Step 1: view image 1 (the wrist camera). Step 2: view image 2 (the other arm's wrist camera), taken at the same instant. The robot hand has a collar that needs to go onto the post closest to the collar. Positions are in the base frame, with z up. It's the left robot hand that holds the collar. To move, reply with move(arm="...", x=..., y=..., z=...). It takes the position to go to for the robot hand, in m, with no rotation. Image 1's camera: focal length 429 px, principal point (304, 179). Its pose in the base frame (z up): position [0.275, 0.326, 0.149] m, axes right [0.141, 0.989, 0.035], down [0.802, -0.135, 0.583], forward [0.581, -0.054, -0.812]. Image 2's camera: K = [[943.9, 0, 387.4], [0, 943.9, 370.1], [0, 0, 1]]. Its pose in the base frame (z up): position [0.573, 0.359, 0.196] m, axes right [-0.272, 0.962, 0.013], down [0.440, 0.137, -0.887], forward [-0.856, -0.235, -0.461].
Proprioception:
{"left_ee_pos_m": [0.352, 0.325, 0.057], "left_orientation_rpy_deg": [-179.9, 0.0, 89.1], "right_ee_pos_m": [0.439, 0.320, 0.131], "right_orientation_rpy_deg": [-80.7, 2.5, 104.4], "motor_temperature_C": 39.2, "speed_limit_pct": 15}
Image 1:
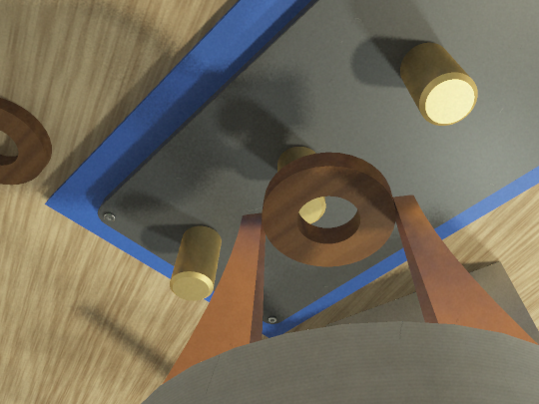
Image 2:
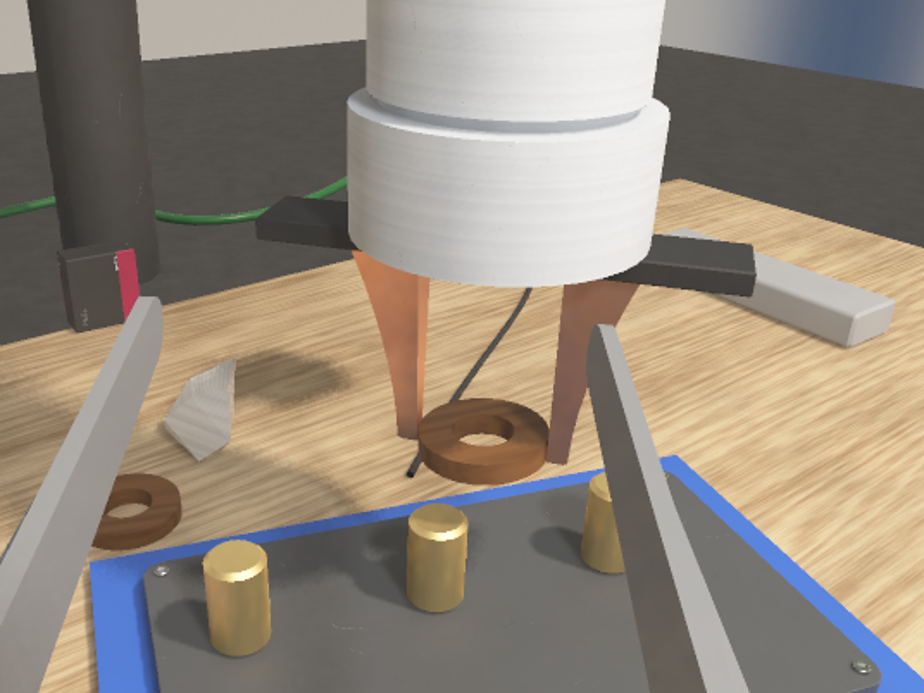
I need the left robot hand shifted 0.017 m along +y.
move(arm="left", x=0.352, y=0.342, z=0.057)
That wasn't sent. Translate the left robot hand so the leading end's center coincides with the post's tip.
move(arm="left", x=0.365, y=0.316, z=0.041)
